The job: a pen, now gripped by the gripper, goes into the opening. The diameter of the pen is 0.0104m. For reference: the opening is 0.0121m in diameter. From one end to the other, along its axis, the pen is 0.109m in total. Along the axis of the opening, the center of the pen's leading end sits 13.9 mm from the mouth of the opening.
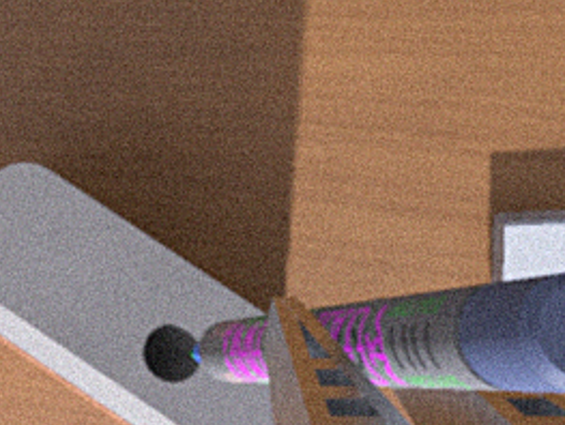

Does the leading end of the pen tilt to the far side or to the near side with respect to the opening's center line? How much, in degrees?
0°
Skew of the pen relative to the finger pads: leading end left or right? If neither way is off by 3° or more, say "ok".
ok
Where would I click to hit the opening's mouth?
[172, 353]
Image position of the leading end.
[193, 353]
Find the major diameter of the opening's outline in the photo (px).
60
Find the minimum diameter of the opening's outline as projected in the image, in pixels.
58
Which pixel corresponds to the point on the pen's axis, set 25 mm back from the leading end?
[239, 350]
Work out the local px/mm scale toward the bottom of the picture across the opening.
4.9
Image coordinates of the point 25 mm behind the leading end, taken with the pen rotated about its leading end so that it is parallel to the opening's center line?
[238, 350]
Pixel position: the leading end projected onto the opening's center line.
[192, 351]
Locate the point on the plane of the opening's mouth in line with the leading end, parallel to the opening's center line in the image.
[172, 354]
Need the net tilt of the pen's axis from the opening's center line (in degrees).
0
